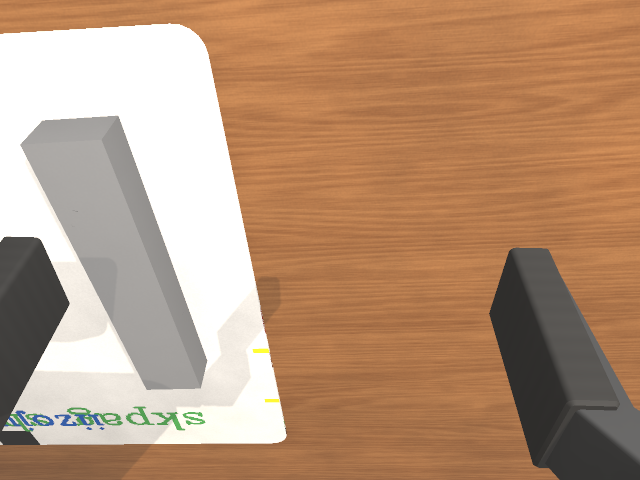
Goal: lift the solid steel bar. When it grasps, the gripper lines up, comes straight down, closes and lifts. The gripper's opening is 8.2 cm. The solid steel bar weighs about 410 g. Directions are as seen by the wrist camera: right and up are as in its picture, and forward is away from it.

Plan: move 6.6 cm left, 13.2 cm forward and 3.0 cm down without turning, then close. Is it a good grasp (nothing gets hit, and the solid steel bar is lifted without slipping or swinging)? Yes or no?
Yes

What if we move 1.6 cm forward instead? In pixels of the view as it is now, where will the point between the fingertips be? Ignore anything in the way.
(281, 272)

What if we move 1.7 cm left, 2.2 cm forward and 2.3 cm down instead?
(208, 371)
